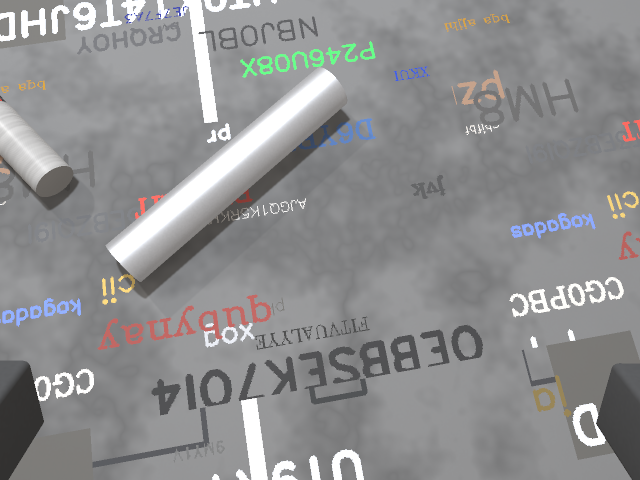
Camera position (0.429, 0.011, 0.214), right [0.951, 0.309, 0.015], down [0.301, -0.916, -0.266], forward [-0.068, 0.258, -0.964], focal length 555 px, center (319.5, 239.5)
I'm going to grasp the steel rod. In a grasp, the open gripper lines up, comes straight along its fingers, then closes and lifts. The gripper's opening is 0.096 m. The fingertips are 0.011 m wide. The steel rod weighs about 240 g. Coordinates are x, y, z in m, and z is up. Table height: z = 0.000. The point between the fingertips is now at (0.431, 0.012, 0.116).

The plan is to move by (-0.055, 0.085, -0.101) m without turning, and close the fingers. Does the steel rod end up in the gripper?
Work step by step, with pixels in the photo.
Open fingertips: (127, 133) and (372, 136)
Their height above the table: 0.015 m
Way in: clear.
The fingers overlap it by 0.009 m from their tips.
They meet a corner or a slope.
That's too steep for friction to hold.
Answer: No.
